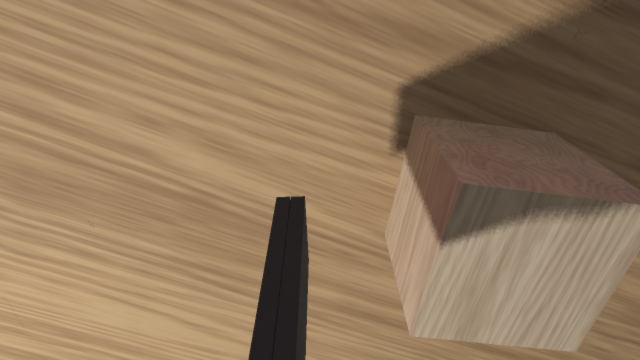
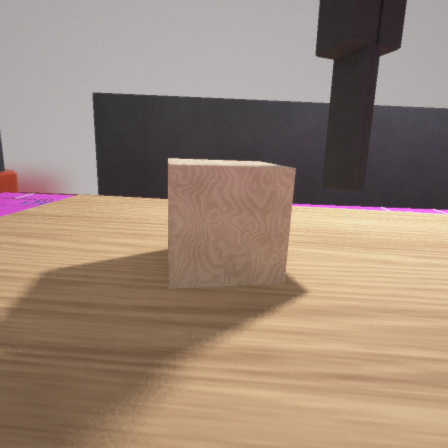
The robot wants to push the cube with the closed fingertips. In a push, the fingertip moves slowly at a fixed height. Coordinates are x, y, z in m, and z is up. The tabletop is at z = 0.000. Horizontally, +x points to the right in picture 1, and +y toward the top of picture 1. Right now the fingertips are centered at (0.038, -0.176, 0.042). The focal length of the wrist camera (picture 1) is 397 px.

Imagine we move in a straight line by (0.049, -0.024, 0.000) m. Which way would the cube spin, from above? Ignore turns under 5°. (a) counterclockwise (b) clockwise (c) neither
a

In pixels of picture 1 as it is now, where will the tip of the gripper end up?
(442, 286)

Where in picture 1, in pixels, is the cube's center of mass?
(489, 224)

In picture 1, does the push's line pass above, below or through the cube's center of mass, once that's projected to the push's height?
Below it

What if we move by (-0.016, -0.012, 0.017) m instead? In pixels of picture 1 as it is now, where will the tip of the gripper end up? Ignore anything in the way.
(234, 295)

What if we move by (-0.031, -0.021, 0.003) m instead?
(197, 286)

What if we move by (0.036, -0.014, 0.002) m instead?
(406, 268)

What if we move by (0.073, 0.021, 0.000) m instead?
(549, 167)
